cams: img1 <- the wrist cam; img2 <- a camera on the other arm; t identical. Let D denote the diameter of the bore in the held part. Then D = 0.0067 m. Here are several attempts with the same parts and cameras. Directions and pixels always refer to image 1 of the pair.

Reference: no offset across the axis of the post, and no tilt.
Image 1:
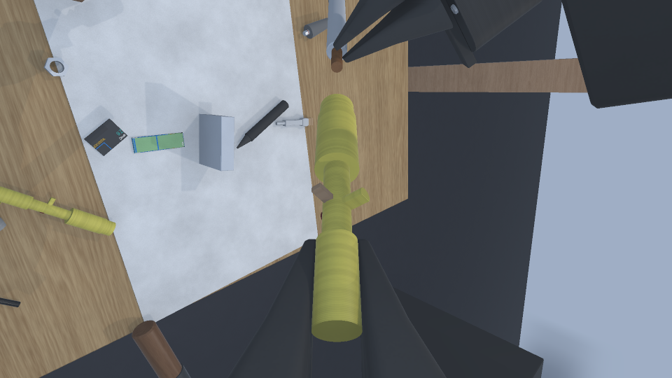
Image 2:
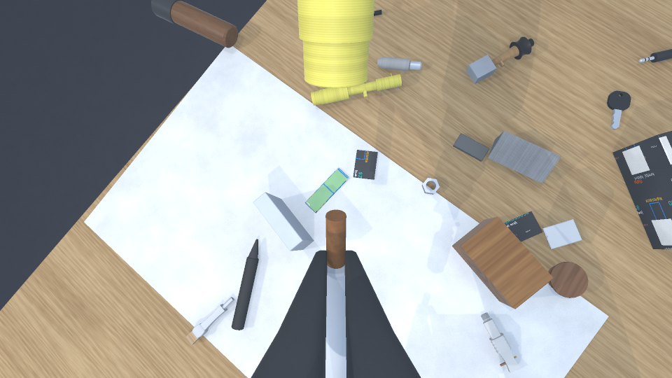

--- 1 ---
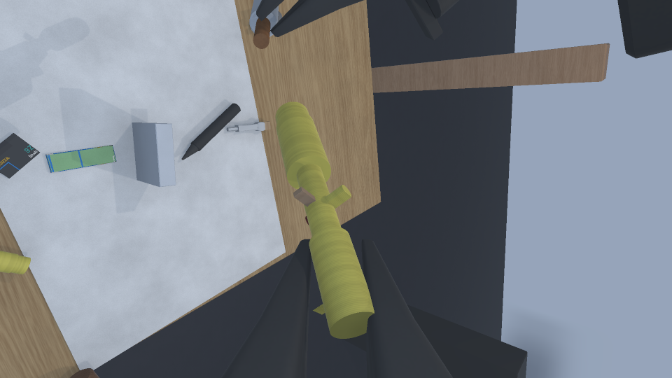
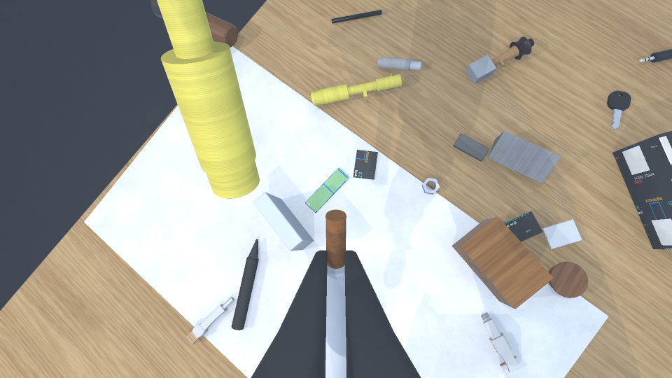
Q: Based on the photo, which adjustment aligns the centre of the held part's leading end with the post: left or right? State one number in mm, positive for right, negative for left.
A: -14.5

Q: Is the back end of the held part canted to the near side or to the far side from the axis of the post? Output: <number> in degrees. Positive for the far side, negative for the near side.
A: -2.7

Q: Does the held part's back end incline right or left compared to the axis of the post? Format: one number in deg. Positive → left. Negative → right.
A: -8.3
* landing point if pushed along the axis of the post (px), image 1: (292, 112)
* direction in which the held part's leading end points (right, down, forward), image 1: [-0.24, -0.66, 0.71]

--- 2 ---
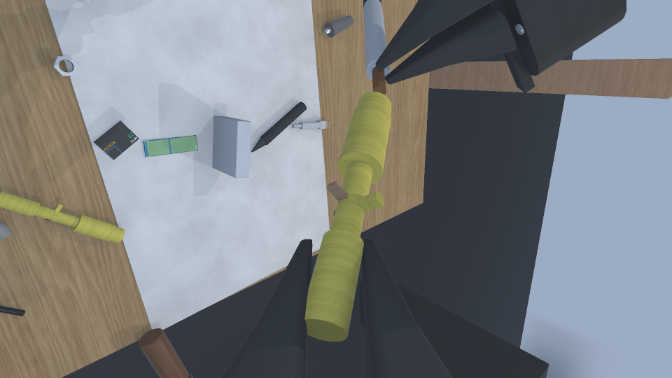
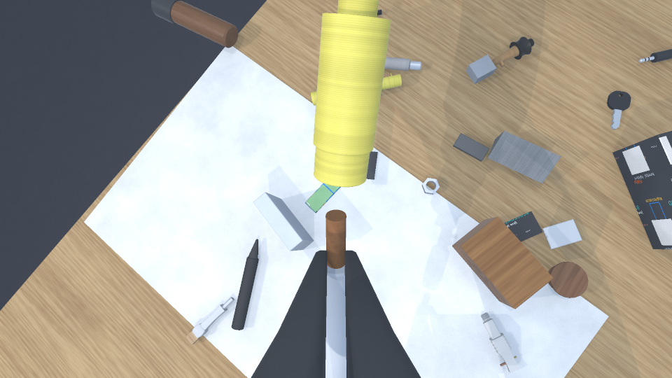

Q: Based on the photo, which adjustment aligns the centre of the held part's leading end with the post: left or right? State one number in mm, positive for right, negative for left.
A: 2.9

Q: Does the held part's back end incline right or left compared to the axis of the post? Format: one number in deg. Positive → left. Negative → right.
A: 9.3
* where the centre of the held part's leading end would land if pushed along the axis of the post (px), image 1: (373, 92)
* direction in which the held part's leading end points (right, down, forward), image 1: [0.20, -0.71, 0.67]

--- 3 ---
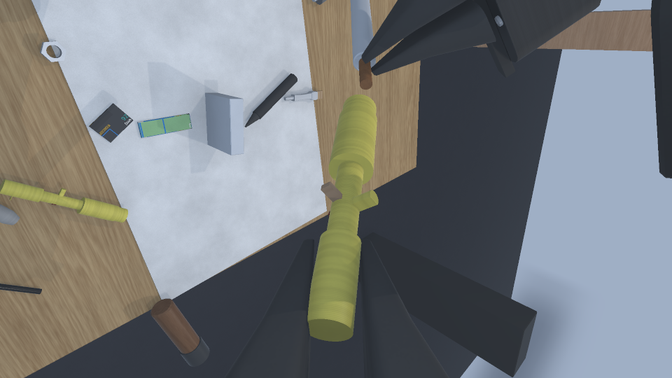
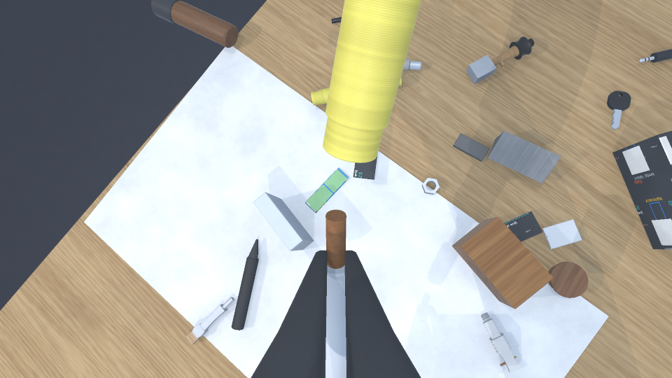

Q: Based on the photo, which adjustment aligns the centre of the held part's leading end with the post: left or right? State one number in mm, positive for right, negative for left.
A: 3.8

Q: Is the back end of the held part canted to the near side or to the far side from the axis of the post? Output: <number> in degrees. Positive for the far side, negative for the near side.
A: -8.5

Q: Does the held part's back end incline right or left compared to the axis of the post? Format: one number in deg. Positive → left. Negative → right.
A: 6.0
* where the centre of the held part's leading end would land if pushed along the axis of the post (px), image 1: (358, 81)
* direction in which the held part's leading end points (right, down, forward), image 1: [0.12, -0.70, 0.70]

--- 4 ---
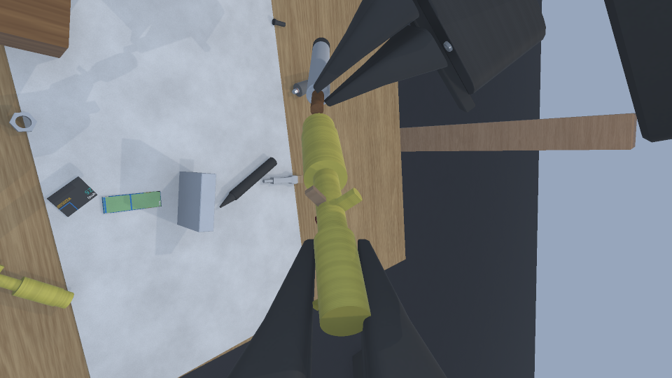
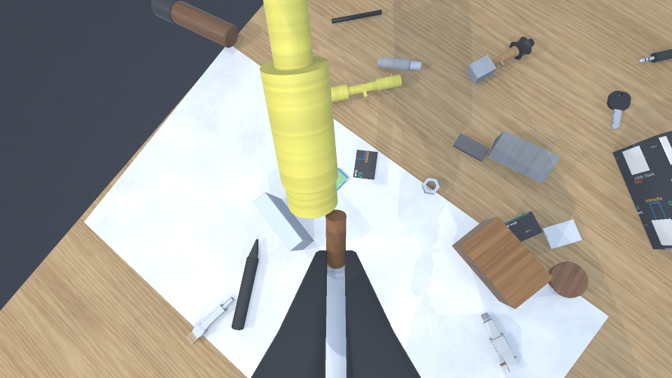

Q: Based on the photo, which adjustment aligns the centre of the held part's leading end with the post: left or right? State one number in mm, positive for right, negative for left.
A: -1.3

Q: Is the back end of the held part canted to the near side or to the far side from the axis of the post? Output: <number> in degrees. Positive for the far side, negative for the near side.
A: 1.1

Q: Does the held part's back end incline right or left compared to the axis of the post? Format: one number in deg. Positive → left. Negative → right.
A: -5.2
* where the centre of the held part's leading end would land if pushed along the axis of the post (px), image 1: (318, 126)
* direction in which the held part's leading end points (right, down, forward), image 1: [-0.10, -0.60, 0.79]
